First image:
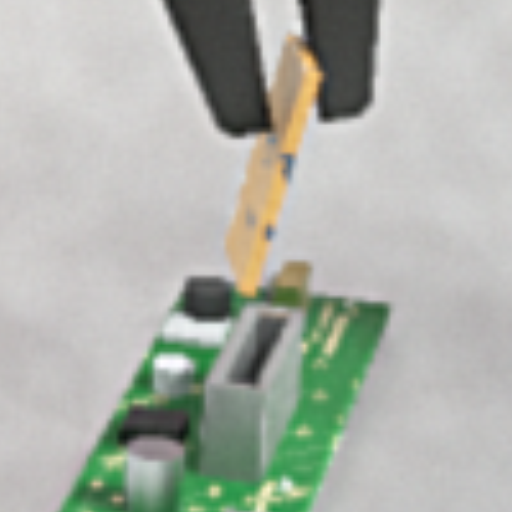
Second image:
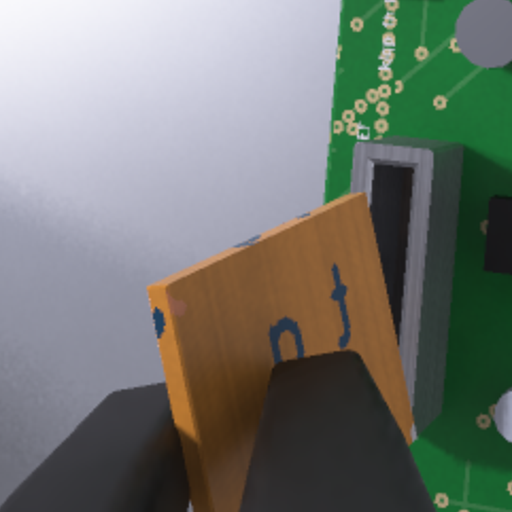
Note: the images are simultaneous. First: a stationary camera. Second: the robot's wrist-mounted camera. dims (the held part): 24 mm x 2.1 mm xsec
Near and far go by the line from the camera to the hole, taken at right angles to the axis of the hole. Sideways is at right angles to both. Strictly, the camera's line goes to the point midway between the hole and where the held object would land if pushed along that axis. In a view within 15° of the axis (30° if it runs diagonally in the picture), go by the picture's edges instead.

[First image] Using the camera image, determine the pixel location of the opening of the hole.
[256, 346]
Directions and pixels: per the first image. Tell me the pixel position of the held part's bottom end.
[238, 271]
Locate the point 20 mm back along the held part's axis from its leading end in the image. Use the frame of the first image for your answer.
[279, 135]
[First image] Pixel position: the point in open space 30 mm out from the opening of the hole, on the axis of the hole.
[271, 143]
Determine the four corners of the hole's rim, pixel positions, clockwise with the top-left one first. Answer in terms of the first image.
[258, 310], [288, 314], [255, 384], [223, 380]
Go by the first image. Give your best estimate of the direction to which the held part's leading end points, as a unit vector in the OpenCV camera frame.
[-0.27, 0.93, 0.24]
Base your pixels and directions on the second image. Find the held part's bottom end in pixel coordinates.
[383, 315]
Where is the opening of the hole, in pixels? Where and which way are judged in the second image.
[381, 292]
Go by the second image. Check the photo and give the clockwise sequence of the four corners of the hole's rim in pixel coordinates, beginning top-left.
[372, 163], [412, 168], [390, 423], [350, 417]
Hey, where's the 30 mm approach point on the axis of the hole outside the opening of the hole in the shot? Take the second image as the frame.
[281, 347]
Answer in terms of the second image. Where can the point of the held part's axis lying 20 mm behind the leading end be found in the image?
[271, 386]
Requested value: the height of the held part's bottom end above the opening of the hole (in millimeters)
11
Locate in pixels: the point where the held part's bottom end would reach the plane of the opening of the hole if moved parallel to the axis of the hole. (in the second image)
[412, 297]
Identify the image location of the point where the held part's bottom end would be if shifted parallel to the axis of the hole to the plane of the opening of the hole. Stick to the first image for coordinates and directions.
[233, 343]
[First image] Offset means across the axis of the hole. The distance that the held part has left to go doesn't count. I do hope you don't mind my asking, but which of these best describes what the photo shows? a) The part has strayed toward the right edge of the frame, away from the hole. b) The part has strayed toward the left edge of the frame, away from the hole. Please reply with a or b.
b
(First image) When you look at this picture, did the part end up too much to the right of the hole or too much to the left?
left
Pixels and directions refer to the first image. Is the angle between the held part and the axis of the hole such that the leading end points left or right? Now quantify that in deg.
12 degrees left
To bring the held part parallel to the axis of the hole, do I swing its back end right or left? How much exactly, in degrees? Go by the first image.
12 degrees left
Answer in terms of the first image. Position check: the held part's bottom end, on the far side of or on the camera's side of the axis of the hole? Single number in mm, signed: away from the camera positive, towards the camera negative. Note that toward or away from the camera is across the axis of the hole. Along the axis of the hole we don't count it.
1
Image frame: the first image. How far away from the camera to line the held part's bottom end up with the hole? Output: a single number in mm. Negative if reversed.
-1
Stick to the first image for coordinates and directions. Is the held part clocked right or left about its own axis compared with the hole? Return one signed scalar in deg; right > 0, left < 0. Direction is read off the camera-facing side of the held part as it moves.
15
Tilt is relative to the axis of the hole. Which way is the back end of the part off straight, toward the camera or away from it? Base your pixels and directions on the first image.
Away from the camera, by 8°.
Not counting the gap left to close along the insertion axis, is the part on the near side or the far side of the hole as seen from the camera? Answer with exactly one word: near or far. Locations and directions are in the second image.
near
